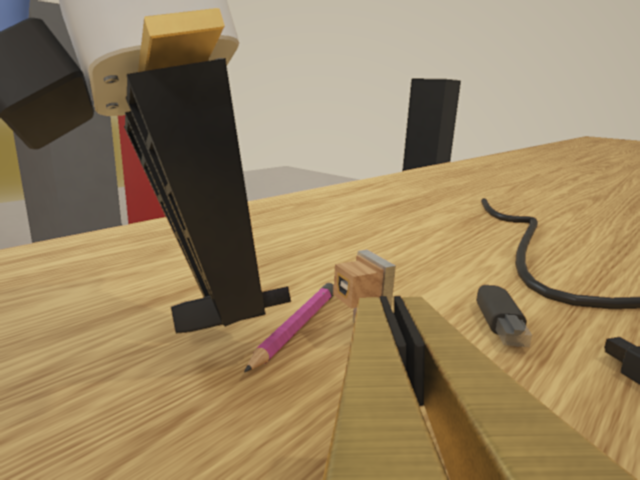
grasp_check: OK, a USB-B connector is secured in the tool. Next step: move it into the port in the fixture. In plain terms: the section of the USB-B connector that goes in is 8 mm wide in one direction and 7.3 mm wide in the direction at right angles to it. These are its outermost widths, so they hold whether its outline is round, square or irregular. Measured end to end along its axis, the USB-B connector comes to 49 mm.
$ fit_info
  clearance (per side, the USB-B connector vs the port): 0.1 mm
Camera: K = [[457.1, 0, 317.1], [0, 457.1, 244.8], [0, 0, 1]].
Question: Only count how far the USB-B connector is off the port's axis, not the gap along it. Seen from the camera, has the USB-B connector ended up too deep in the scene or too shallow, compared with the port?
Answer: Too deep

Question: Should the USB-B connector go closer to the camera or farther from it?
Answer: Closer

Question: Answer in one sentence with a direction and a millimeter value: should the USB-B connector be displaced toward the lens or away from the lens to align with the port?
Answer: It should be displaced 4.2 mm toward the lens.

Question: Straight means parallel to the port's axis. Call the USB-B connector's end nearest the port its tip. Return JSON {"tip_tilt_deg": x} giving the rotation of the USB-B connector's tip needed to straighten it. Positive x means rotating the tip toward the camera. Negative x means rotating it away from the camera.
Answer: {"tip_tilt_deg": -17}

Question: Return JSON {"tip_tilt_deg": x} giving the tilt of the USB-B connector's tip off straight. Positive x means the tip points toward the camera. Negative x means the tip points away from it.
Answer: {"tip_tilt_deg": 17}

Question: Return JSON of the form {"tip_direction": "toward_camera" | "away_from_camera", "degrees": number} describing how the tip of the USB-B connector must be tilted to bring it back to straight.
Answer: {"tip_direction": "away_from_camera", "degrees": 17}

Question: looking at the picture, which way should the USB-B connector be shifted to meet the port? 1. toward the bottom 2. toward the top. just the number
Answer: 1

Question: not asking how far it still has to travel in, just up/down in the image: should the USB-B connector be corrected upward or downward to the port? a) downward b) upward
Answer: a

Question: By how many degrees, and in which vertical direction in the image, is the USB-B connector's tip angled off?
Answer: 2° up

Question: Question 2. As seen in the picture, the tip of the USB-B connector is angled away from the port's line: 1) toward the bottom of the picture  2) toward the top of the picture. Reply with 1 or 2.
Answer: 2

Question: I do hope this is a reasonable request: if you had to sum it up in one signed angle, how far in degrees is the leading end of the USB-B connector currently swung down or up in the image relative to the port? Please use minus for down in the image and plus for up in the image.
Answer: +2°
